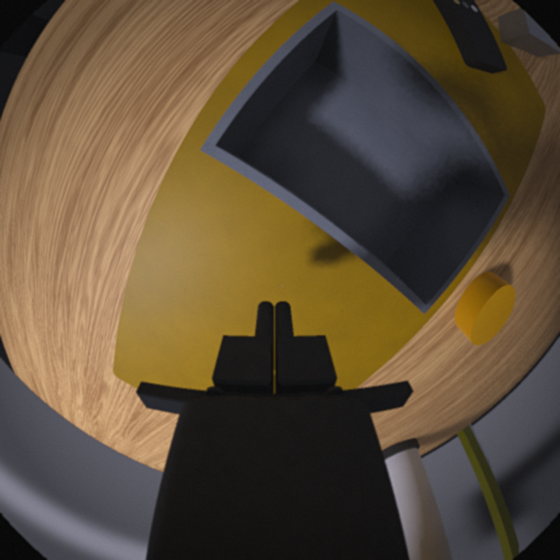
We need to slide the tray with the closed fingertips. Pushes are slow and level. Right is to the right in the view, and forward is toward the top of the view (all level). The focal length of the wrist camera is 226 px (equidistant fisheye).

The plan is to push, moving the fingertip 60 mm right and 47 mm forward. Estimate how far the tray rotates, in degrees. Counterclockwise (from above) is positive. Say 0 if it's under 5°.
22
